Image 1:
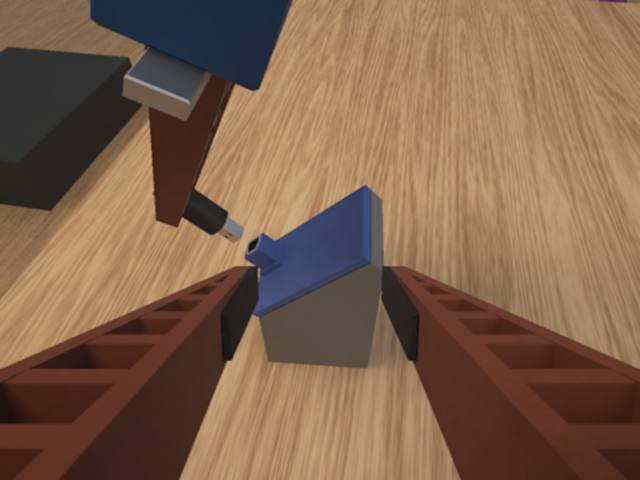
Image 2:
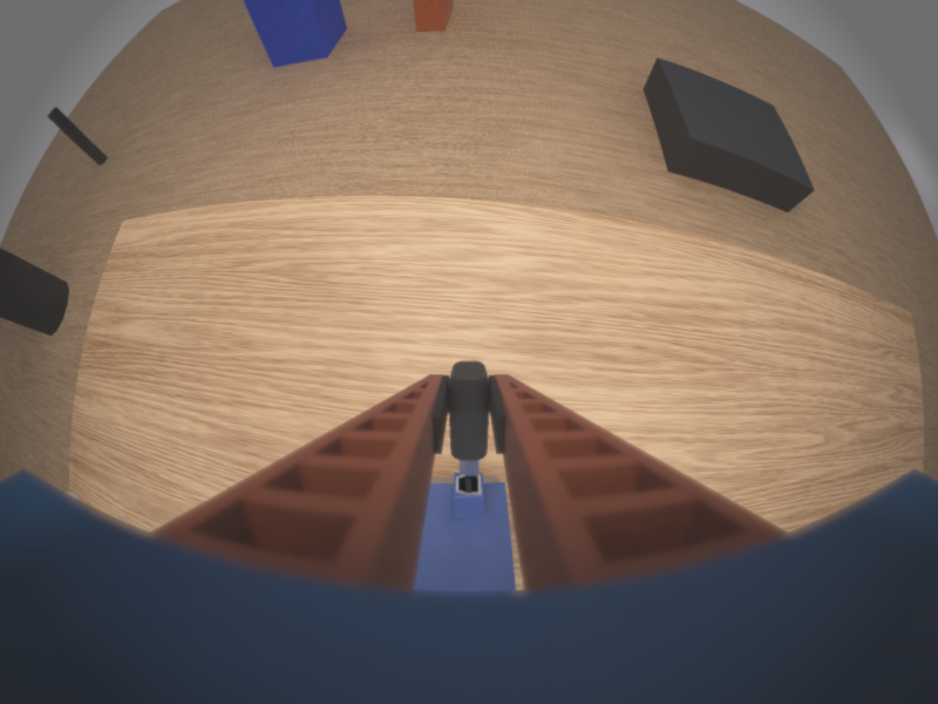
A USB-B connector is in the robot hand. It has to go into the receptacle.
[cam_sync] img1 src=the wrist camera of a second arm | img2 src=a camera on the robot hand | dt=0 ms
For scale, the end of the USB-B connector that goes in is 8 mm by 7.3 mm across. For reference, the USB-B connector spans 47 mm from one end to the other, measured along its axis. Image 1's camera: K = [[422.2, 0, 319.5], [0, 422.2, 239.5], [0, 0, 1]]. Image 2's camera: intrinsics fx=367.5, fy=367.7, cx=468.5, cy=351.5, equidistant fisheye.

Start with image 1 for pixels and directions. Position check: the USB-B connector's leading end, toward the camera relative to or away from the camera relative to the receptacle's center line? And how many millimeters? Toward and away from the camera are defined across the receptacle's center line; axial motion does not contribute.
away, 1 mm

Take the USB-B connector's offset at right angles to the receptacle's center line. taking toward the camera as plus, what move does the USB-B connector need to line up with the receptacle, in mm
+1 mm

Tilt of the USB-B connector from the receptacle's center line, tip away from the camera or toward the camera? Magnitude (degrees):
toward, 1°

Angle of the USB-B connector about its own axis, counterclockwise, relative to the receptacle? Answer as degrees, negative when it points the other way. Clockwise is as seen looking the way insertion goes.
-1
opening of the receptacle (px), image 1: (253, 245)
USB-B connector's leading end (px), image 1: (238, 236)
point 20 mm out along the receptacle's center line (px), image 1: (223, 225)
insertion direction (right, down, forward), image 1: [0.69, 0.52, 0.51]
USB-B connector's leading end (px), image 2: (468, 468)
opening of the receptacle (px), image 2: (468, 483)
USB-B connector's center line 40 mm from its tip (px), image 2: (468, 387)
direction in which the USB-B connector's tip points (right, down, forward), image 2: [0.00, 0.84, 0.54]
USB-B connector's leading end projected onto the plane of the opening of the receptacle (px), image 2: (469, 482)
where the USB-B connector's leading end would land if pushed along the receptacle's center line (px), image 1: (252, 245)

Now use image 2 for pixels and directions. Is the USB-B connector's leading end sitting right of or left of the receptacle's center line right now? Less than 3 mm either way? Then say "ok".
ok

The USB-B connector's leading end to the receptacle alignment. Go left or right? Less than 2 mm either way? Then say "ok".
ok
